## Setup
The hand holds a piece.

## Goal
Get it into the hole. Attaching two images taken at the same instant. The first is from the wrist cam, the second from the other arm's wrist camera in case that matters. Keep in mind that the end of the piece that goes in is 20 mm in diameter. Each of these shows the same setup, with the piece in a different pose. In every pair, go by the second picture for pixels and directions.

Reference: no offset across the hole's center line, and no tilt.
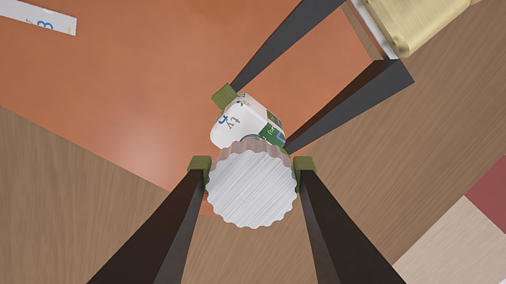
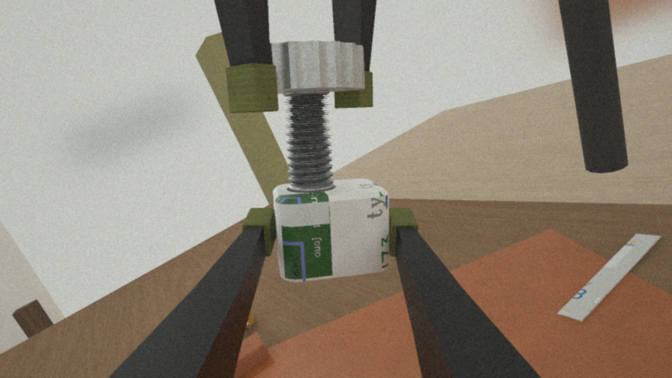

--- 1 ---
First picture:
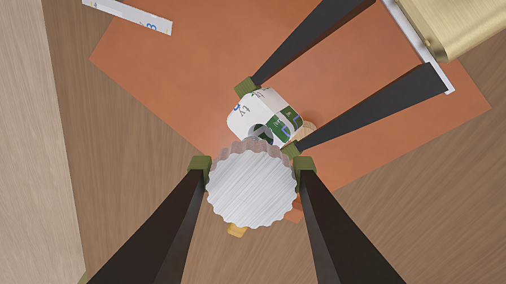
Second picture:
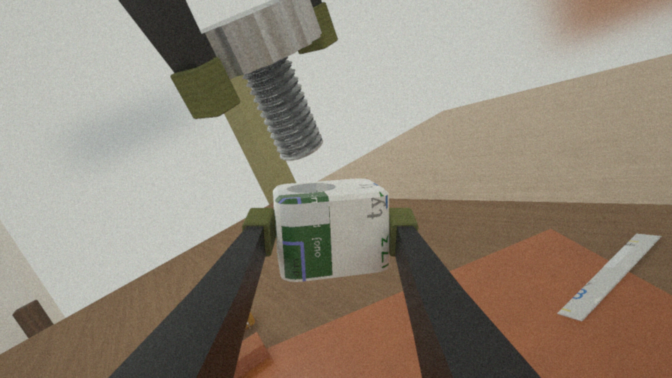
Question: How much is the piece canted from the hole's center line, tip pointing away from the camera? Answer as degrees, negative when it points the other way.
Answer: +17

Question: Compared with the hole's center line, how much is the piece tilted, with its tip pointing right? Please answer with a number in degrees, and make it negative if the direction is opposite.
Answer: +19

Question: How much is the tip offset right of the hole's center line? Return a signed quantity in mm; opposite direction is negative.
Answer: -3
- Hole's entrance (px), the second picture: (311, 187)
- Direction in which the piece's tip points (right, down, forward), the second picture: [0.34, 0.81, 0.47]

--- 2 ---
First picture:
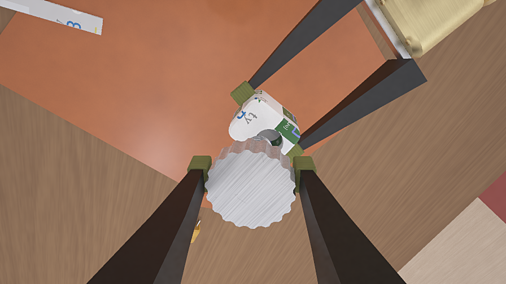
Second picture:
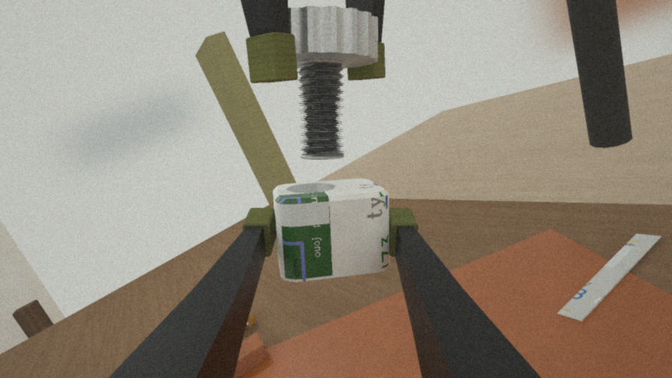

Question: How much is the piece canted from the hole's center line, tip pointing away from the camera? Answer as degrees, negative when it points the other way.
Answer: -2

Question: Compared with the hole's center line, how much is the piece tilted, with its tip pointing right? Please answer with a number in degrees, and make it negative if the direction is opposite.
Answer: -2

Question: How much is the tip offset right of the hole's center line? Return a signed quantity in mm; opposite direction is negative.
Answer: +5
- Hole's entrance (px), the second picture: (311, 187)
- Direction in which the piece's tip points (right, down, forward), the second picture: [0.01, 0.99, 0.16]
